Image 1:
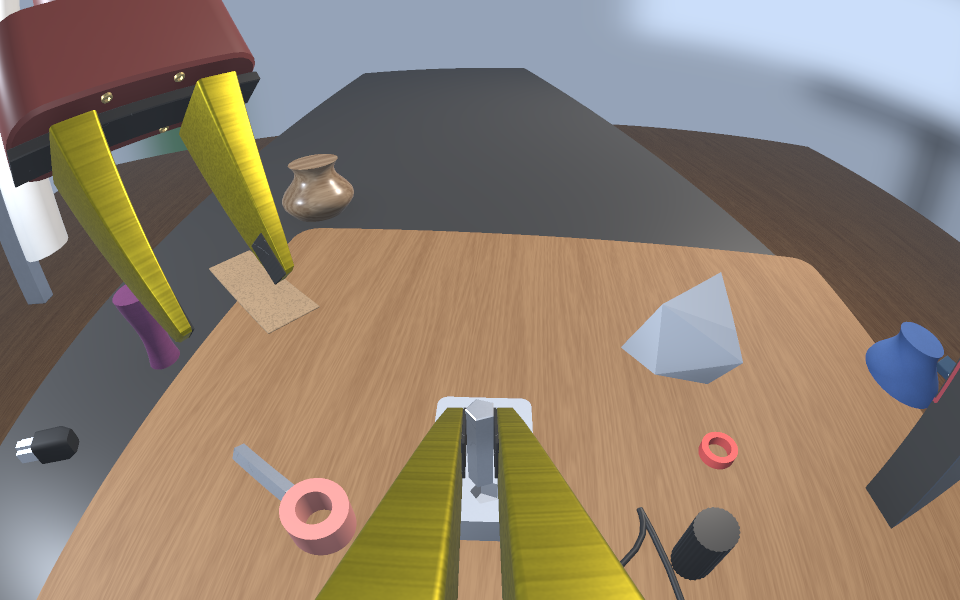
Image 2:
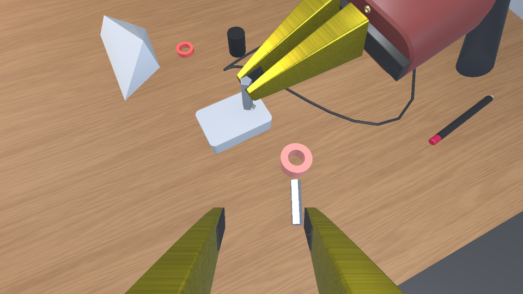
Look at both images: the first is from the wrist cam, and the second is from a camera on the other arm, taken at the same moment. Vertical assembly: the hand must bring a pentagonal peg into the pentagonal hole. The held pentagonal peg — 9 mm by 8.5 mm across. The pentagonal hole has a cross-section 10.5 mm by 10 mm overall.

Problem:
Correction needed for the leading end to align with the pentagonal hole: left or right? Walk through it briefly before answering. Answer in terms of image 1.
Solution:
Leading end at (481, 477), pentagonal hole at (485, 491)
Gap along the axis ≈ 4.6 mm
Pushed straight in, it lands at (481, 484)
Its miss has a component of 3.6 px left
Scale that way ≈ 2.77 px/mm
Offset = 3.6 / 2.77 = 1.3 mm
Answer: Right

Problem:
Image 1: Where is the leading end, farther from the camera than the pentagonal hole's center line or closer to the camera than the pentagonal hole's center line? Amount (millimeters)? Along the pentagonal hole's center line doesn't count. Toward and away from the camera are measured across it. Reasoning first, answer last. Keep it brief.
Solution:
Image 1: leading end at (481, 477), pentagonal hole at (485, 491)
Image 2: leading end at (247, 106), pentagonal hole at (250, 106)
Let g be the gap along the axis, d the offset away from image 1's camera, and s the offset to the right in image 1
s ≈ -1.3 mm
In image 1 it looks 5.1 mm out along the axis: 0.53 g + 0.85 d + 0.01 s = 5.1
In image 2 it looks 0.3 mm out along the axis: 0.54 g - 0.38 d + 0.75 s = 0.3
Solving: g = 4.6 mm, d = 3.2 mm
Answer: 3.2 mm farther

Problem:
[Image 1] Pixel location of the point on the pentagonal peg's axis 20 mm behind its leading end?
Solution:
(481, 443)

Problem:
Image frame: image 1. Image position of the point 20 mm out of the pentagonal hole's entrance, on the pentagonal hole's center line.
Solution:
(485, 459)

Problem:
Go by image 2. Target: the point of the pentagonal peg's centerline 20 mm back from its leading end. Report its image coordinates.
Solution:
(246, 93)

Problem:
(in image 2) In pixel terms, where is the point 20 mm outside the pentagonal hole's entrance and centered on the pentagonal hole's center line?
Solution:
(249, 93)

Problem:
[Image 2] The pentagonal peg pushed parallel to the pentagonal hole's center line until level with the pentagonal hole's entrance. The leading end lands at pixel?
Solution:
(247, 109)
